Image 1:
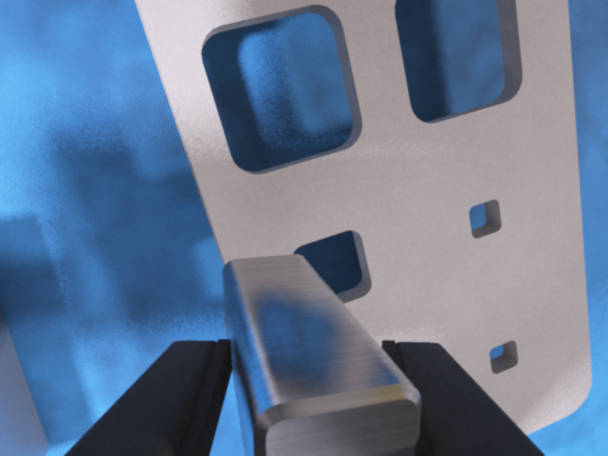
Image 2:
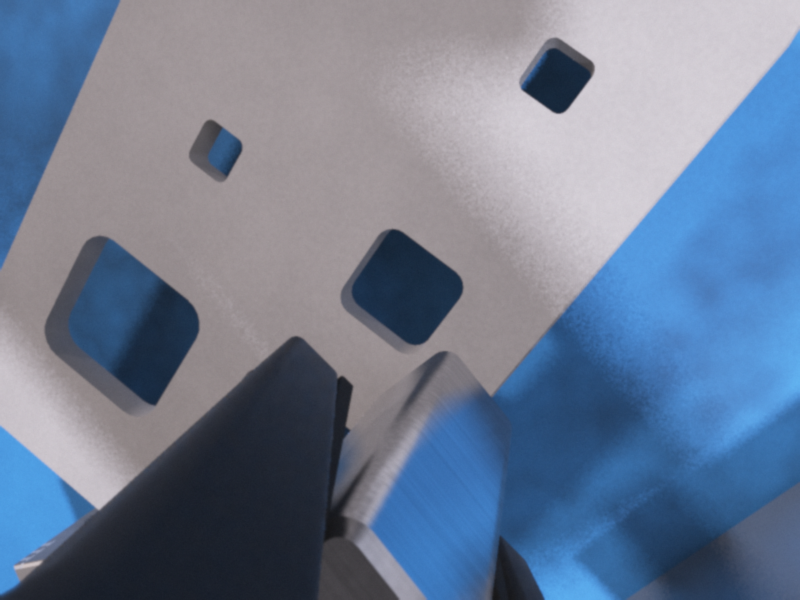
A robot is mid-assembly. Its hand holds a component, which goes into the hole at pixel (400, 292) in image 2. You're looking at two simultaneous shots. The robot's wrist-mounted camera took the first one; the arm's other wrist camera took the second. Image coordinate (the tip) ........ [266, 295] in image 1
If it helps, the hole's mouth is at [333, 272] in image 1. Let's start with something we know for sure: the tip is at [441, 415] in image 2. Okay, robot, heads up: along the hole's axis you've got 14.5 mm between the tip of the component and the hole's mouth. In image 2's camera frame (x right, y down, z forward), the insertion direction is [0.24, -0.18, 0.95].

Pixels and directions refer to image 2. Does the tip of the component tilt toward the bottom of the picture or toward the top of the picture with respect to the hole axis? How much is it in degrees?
0°

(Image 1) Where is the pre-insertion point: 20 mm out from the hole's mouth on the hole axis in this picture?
[367, 307]

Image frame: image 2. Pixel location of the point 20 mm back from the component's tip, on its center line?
[410, 486]

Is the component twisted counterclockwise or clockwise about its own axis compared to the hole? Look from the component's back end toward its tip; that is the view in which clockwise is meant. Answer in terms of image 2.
Clockwise

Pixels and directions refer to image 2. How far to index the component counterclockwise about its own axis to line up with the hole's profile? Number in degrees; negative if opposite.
14

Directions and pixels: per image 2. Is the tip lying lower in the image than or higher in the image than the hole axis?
Lower

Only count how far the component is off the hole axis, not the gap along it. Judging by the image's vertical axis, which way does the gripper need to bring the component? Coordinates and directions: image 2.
Up

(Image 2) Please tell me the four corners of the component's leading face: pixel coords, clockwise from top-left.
[377, 404], [448, 351], [510, 427], [435, 477]

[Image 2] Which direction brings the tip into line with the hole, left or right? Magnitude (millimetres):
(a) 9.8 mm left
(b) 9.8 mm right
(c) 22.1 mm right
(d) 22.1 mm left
a

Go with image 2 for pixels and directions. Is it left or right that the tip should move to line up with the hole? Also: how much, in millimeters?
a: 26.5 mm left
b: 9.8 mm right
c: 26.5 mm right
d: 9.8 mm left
d

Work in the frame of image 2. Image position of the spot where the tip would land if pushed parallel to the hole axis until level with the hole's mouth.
[456, 382]

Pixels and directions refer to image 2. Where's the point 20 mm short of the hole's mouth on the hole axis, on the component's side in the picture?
[363, 318]

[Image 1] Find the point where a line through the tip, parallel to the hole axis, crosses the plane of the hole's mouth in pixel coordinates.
[255, 270]

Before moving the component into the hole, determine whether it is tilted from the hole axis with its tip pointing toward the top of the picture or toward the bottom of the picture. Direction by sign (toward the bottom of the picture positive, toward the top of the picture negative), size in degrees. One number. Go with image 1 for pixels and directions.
0

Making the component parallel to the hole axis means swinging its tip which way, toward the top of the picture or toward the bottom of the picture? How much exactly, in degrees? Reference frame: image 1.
0°
